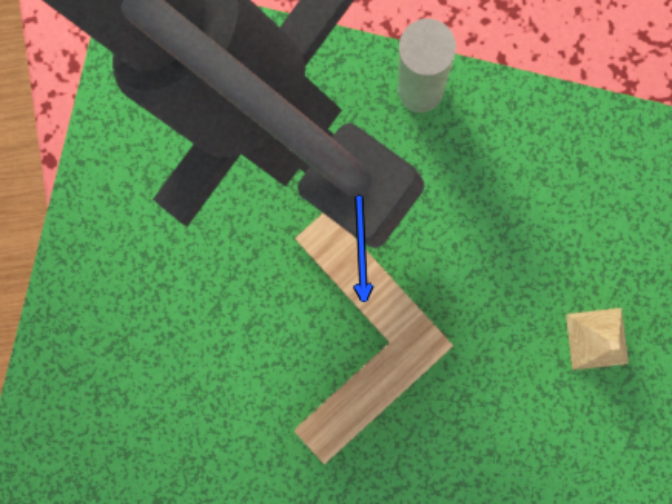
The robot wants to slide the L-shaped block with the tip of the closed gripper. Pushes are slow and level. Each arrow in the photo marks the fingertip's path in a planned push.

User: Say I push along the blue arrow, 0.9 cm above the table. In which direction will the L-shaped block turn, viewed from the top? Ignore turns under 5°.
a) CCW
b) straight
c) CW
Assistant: a
